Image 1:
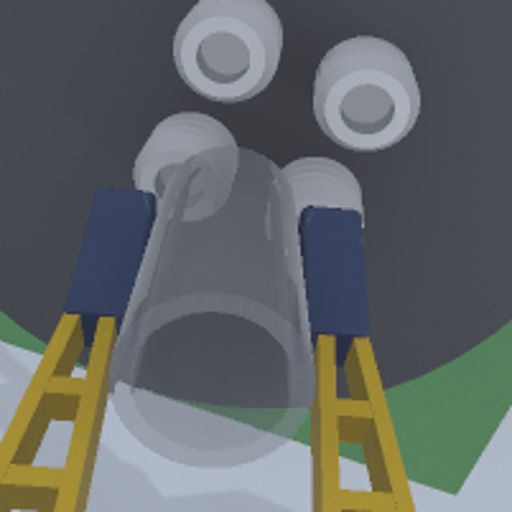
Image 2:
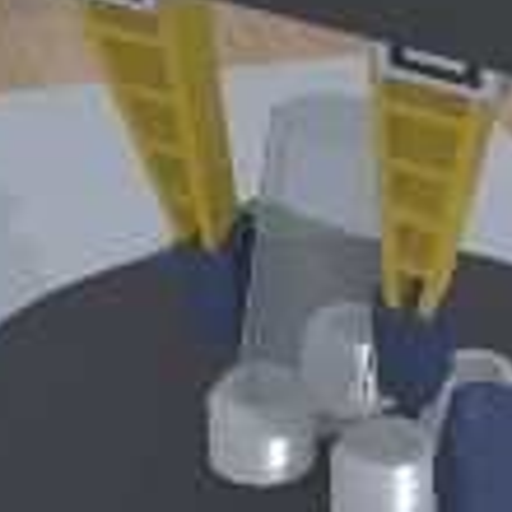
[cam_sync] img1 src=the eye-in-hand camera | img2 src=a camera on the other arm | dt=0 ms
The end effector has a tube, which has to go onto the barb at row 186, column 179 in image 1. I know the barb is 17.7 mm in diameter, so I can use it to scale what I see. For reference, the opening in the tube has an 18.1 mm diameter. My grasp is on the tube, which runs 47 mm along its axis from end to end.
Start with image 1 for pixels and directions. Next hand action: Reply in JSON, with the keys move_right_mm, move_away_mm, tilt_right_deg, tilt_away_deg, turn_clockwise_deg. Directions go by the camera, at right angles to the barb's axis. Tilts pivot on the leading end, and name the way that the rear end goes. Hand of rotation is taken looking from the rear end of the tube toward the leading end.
{"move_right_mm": -9.4, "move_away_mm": 0.1, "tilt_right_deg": -4, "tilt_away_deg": 6, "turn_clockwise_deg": 0}
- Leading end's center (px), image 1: (228, 207)
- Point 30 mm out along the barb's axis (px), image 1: (135, 285)
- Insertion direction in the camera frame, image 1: [0.09, -0.34, 0.93]
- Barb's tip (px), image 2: (261, 385)
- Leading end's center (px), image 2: (308, 397)
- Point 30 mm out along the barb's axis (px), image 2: (260, 220)
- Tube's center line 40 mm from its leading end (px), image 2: (340, 166)
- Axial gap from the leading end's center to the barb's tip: 1.5 mm
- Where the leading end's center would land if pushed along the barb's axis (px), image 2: (308, 405)
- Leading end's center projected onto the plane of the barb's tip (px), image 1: (230, 203)
